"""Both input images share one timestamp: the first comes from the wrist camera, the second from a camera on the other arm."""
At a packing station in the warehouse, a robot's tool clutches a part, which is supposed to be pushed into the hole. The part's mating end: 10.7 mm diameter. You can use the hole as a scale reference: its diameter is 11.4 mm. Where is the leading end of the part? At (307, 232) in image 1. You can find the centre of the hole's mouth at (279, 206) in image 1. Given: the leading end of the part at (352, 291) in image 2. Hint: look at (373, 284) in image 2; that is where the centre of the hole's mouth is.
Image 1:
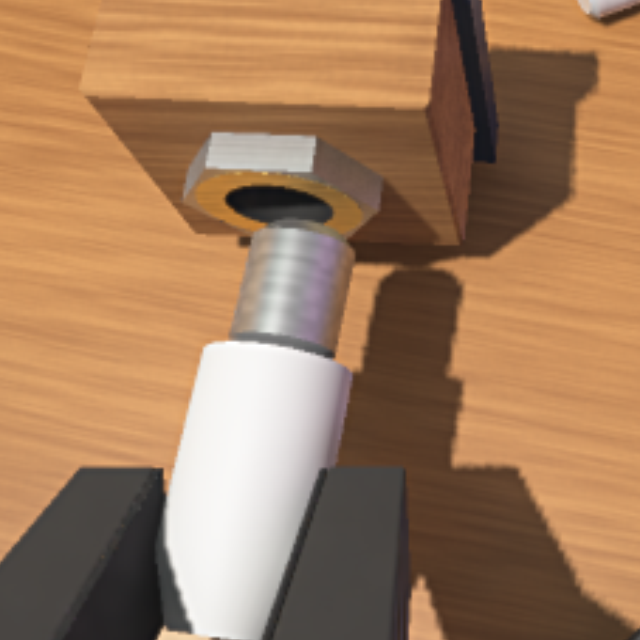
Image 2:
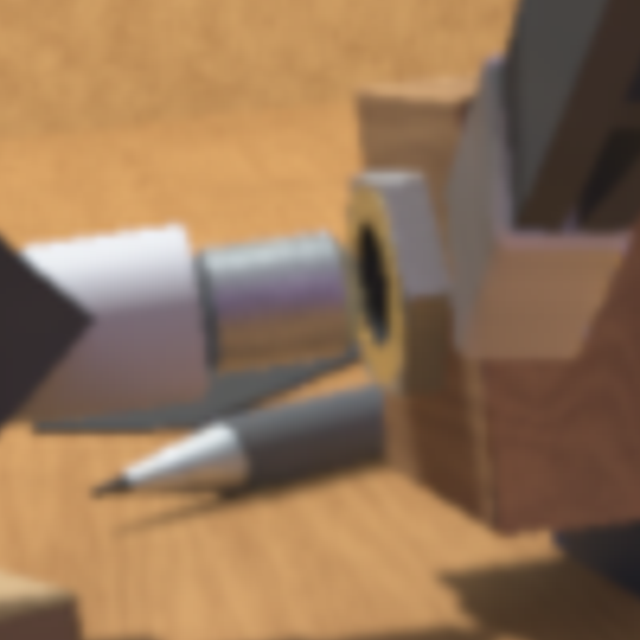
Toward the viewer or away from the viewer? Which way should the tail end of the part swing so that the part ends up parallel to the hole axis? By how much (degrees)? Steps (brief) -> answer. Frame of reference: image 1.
If it were straight, the part would be seen about 69° from end-on
It's seen about 72° from end-on
Its tail end leans 72 - 69 = 3° away from the viewer, so its leading end points toward the viewer
=> 3° toward
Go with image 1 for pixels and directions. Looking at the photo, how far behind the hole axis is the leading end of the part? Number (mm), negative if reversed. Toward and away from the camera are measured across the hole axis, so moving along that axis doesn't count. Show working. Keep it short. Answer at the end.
Image 1: leading end at (307, 232), hole at (279, 206)
Image 2: leading end at (352, 291), hole at (373, 284)
Let g be the gap along the axis, d the offset away from image 1's camera, and s the offset to the right in image 1
s ≈ 3.2 mm
In image 1 it looks 2.2 mm out along the axis: 0.93 g + 0.37 d - 0.01 s = 2.2
In image 2 it looks 0.3 mm across the axis (down is positive): 0.92 d + 0.4 s = 0.3
Solving: g = 2.8 mm, d = -1.1 mm
=> -1.1
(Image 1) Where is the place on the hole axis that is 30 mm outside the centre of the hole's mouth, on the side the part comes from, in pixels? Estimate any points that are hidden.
(231, 497)
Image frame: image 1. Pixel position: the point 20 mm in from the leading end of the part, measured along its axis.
(265, 423)
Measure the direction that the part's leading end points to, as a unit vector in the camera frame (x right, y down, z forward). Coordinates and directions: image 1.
[0.12, -0.91, 0.39]
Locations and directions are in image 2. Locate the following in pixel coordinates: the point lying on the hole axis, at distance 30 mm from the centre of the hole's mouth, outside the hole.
(32, 327)
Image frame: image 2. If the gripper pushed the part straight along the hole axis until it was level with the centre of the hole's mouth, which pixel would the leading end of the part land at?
(384, 287)
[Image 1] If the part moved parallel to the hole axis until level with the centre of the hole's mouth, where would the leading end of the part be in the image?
(311, 207)
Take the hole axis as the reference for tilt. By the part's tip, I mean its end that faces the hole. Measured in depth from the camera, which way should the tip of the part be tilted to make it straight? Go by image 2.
Away from the camera
